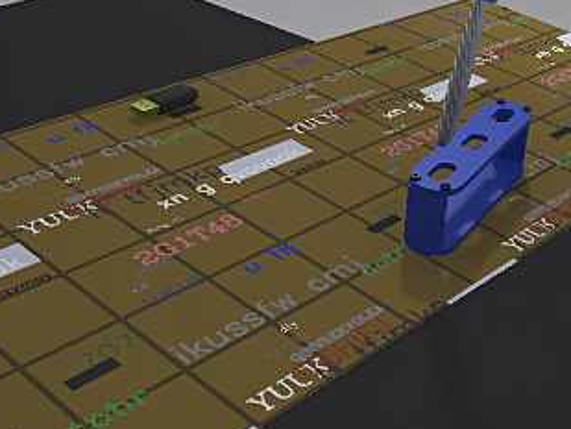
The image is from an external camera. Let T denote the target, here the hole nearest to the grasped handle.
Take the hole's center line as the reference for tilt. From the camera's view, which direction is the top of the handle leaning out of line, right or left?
Right
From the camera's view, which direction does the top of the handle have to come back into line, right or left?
Left
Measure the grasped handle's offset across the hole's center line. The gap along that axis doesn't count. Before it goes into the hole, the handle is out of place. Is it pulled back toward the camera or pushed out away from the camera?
Pulled back
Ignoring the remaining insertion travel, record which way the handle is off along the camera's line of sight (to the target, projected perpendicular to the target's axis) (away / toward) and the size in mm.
Toward, 3 mm
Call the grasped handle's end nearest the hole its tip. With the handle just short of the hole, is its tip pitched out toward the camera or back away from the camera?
Out toward the camera
